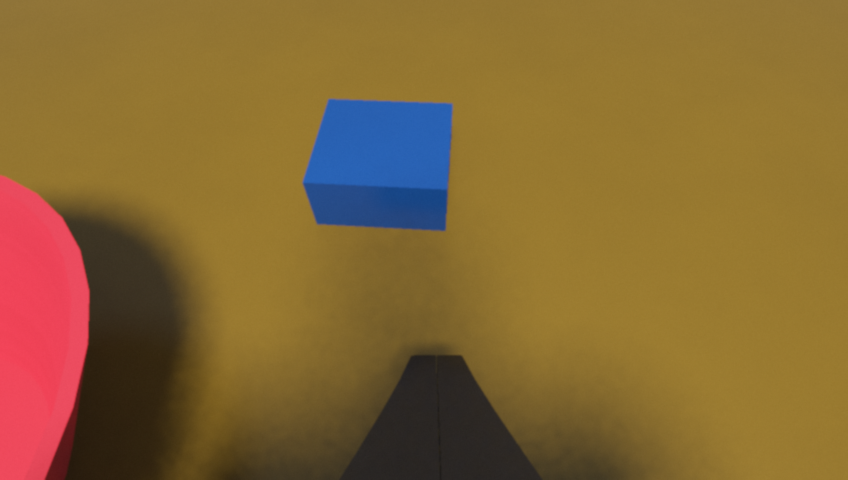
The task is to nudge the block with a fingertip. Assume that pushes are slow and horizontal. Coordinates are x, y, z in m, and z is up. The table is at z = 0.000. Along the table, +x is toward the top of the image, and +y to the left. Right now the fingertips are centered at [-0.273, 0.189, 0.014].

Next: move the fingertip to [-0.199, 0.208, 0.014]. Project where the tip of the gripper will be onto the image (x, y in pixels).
[383, 165]

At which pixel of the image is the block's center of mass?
[385, 163]

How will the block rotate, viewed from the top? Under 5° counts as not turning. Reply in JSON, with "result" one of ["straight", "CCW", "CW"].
{"result": "straight"}

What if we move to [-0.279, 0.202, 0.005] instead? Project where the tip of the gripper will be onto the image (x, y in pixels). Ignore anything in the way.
[392, 392]
